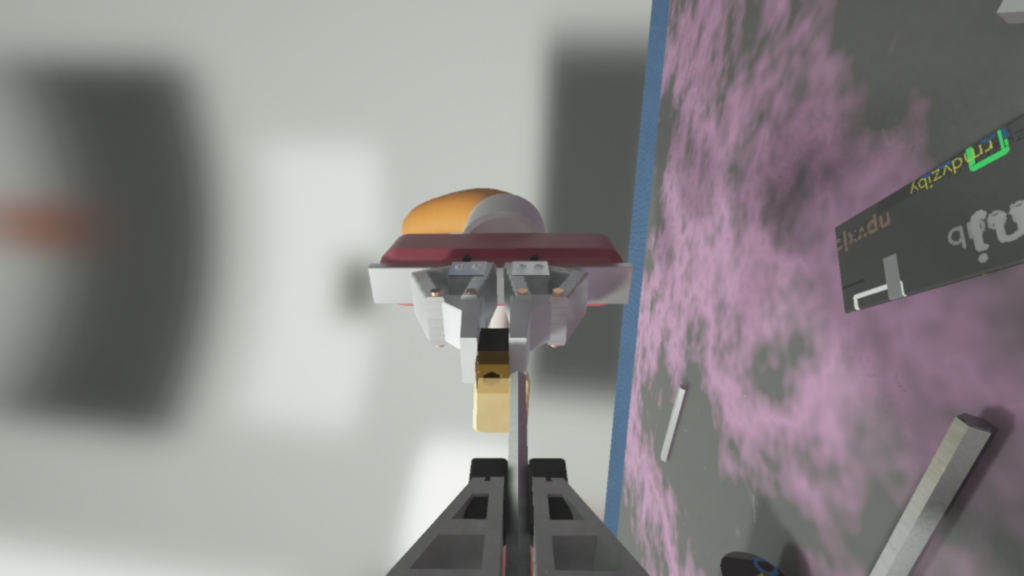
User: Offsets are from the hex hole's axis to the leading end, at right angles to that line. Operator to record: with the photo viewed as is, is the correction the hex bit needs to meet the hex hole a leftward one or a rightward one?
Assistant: Leftward

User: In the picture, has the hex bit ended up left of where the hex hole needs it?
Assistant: No

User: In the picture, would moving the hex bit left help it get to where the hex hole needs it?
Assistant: Yes

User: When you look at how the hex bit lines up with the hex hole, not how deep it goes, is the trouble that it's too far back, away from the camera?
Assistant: No

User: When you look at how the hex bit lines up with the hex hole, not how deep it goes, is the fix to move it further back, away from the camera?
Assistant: Yes

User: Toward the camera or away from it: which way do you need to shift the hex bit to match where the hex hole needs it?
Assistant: Away
